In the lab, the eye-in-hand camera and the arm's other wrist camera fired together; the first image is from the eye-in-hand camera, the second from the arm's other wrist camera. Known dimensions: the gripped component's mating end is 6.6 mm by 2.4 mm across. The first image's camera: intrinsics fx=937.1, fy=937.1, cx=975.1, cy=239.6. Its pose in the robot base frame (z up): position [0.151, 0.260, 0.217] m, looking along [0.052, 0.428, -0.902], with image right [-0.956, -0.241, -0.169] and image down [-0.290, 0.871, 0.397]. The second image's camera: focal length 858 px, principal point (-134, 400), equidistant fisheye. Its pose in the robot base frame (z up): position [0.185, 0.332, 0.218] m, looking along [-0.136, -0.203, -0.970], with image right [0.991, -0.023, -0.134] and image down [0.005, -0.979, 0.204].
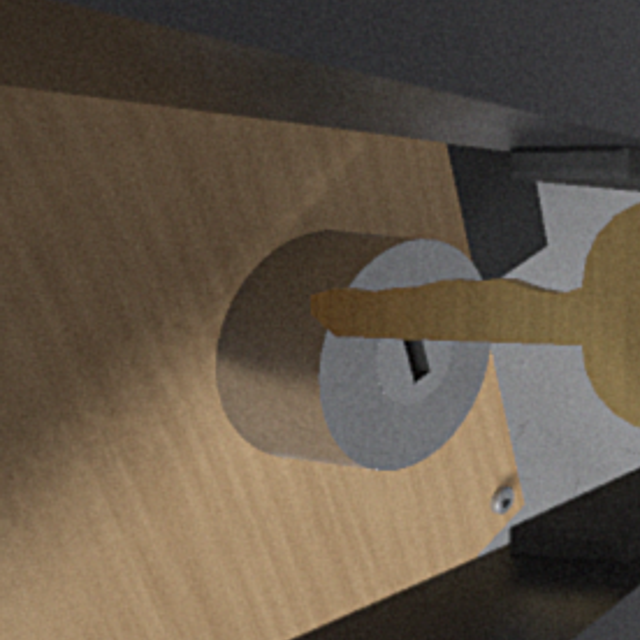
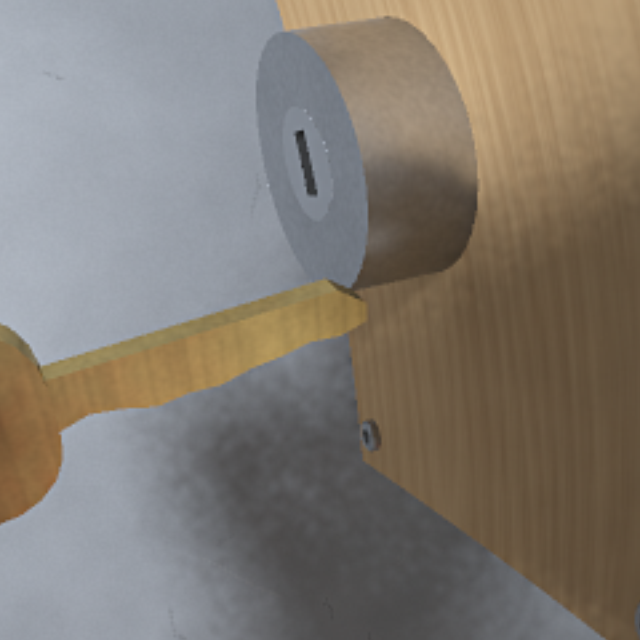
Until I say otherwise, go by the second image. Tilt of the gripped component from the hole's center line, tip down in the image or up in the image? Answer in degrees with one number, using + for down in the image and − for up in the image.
-4

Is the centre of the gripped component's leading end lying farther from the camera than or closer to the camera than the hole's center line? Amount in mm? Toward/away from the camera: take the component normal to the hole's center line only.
11 mm closer

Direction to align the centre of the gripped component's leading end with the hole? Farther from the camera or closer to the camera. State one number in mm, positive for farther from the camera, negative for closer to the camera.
+11

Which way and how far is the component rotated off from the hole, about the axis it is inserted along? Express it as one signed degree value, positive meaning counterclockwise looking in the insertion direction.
-23°

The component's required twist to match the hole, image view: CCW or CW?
CCW

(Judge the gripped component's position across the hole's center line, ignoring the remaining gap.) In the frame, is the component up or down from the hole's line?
It's down from the line in the frame.
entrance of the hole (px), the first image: (416, 353)
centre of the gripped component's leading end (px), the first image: (320, 303)
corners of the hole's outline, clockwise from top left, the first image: (400, 334), (418, 322), (430, 372), (413, 384)
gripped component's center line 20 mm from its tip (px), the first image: (488, 308)
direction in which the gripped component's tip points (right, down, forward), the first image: [-0.98, -0.01, 0.17]
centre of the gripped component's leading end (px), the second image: (360, 305)
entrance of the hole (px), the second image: (306, 163)
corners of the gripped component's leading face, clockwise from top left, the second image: (354, 290), (366, 302), (366, 320), (355, 308)
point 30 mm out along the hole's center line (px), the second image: (41, 218)
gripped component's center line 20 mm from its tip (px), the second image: (169, 365)
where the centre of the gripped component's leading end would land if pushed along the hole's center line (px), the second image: (380, 301)
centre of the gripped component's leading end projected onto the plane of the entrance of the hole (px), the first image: (302, 301)
